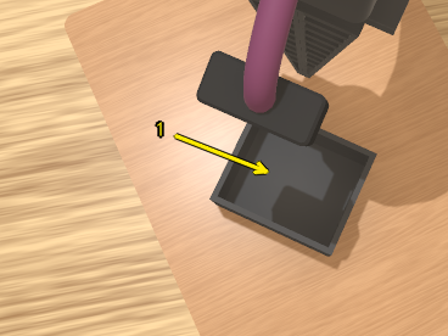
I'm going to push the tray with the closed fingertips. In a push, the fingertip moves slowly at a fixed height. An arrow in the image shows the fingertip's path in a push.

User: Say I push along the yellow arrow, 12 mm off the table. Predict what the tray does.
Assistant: It slides along with almost no turn.

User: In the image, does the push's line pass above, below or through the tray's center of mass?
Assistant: Through it

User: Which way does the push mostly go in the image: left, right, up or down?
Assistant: right

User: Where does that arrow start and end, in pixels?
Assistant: From (176, 136) to (265, 171)
